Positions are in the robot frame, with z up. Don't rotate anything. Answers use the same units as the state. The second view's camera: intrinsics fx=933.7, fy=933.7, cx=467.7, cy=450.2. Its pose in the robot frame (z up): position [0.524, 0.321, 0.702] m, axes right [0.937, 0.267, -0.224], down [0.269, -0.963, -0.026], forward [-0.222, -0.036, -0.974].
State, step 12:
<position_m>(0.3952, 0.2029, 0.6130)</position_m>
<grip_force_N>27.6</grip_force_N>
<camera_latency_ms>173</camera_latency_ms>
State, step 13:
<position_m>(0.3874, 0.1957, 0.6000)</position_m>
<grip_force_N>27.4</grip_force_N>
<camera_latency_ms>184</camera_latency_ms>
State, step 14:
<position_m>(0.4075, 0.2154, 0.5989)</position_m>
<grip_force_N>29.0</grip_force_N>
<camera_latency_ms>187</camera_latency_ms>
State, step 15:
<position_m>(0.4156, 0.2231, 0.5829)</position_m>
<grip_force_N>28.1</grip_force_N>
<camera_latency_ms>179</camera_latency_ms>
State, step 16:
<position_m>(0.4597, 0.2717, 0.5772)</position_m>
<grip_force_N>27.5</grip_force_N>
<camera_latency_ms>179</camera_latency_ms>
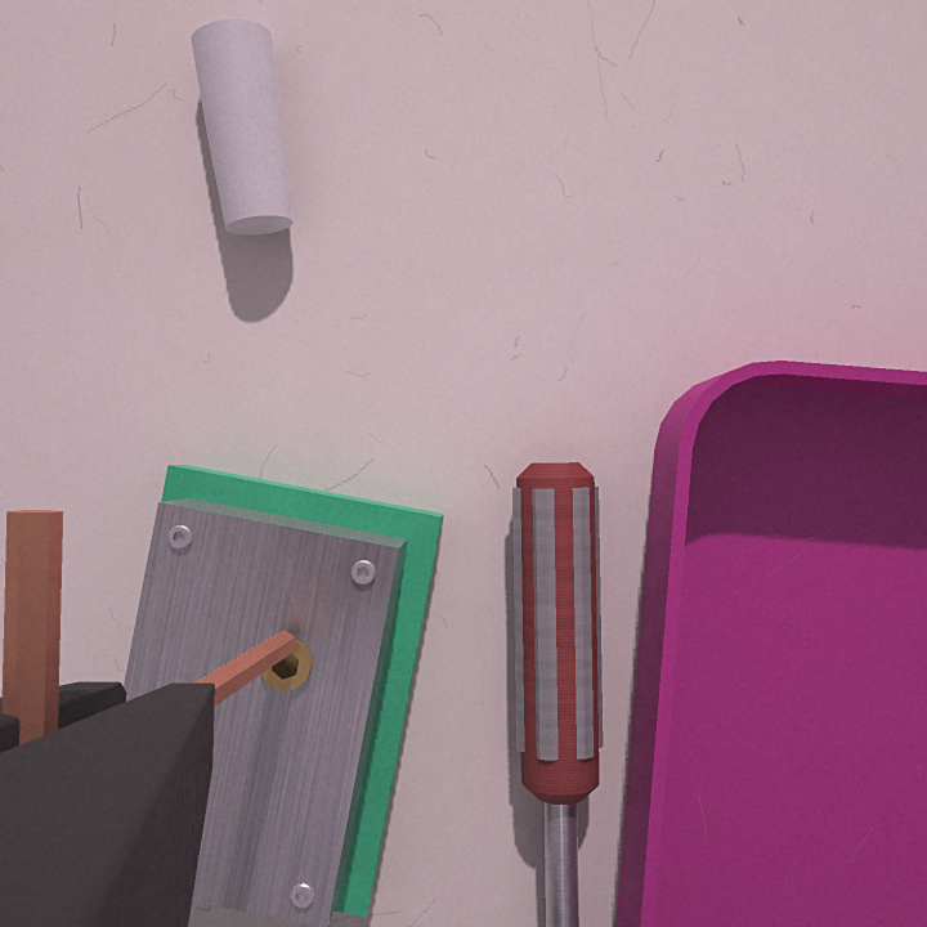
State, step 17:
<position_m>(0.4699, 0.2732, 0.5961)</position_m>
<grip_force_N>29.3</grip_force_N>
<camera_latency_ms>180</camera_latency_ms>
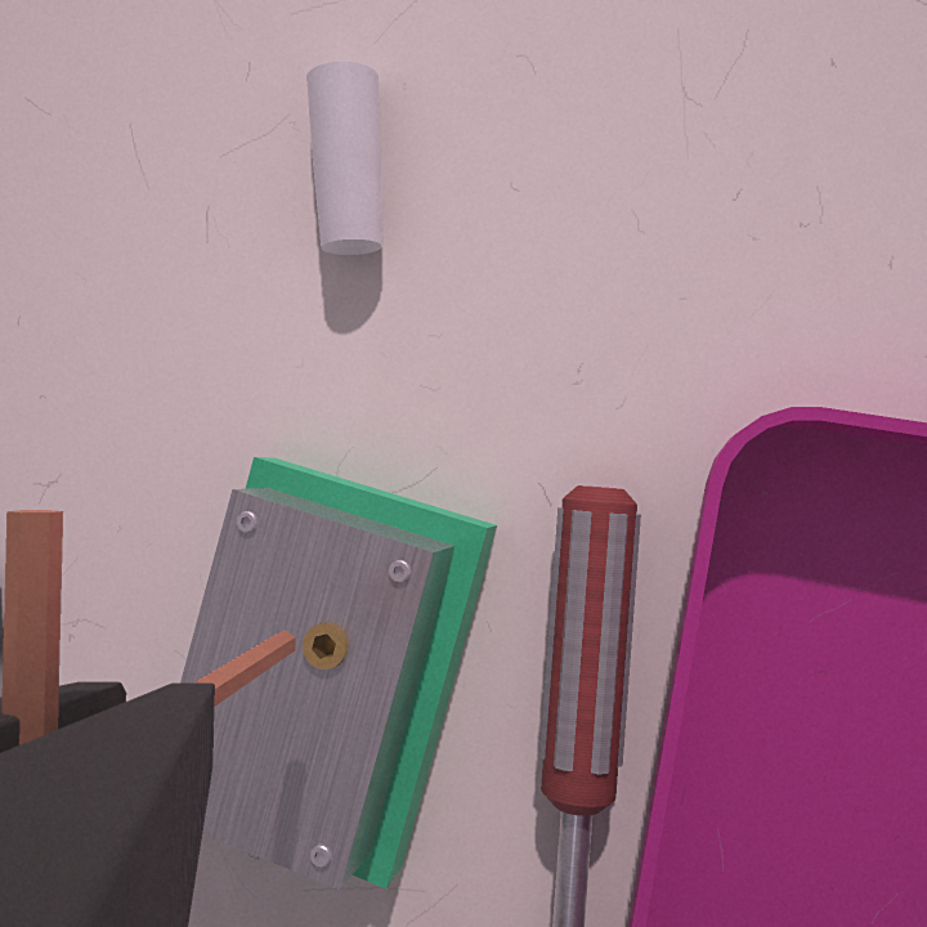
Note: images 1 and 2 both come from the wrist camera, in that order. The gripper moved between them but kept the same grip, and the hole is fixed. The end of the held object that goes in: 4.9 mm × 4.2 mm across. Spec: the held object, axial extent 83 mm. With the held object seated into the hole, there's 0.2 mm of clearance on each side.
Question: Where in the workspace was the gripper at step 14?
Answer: (0.4075, 0.2154, 0.5989)

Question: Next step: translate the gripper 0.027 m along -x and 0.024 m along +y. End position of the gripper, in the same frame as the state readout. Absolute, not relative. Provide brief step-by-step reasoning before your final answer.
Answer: Now at (0.4699, 0.2732, 0.5961)
Move by (-0.0270, 0.0240, 0.0000)
x: 0.4699 - 0.0270 = 0.4429
y: 0.2732 + 0.0240 = 0.2972
z: 0.5961 + 0.0000 = 0.5961
So: (0.4429, 0.2972, 0.5961)

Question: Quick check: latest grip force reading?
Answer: 29.3 N
